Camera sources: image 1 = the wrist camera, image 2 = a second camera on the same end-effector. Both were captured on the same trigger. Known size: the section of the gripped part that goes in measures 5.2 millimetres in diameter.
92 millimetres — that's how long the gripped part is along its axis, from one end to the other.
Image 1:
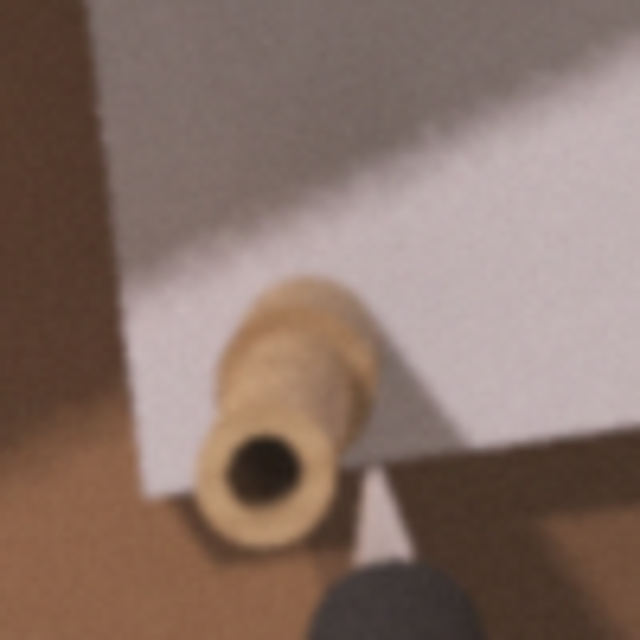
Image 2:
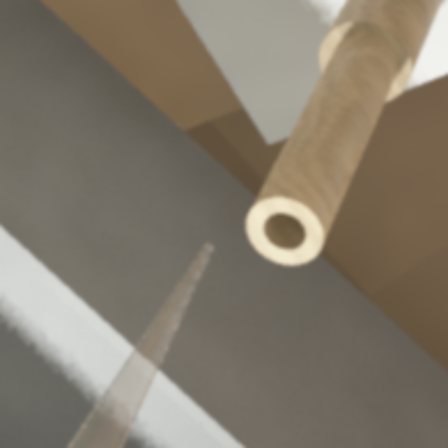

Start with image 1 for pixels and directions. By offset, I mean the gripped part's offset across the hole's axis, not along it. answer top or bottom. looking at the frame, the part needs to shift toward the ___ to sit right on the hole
bottom
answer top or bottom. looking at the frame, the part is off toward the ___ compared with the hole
top
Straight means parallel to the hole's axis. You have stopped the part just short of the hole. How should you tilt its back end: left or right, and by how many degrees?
Left, 2.4°
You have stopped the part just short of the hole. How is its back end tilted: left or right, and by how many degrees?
Right, 2.4°
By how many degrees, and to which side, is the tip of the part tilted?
2.4° to the left
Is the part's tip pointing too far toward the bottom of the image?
No
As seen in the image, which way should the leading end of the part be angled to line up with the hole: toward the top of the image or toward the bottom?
bottom
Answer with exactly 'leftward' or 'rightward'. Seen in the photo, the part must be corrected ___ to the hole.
leftward
